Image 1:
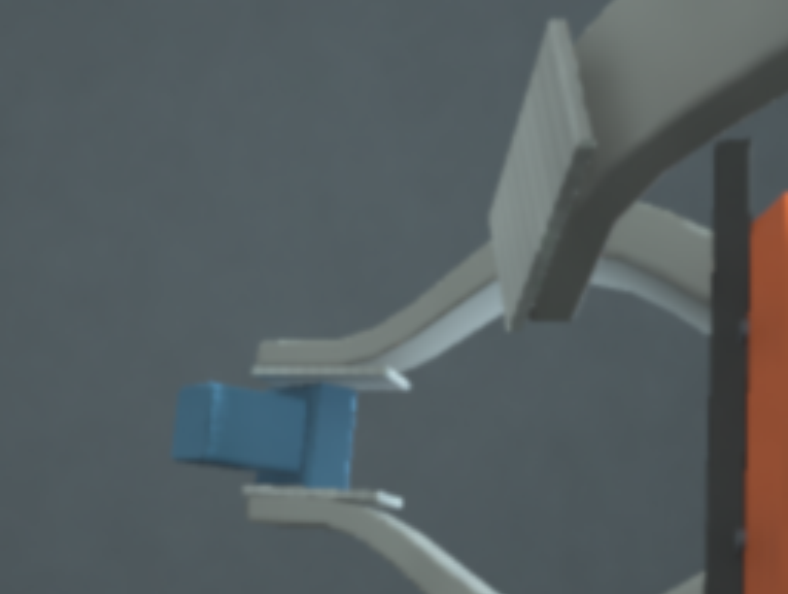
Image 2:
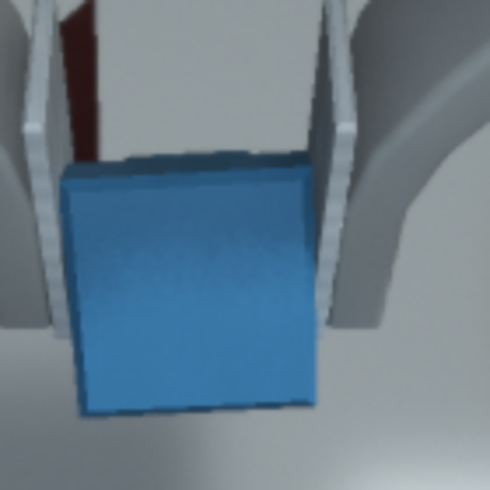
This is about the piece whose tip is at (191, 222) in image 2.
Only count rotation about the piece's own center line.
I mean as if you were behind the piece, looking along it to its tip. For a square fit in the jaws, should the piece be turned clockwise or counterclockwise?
clockwise
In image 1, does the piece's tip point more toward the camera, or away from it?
toward
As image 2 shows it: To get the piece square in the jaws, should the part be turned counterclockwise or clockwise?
clockwise
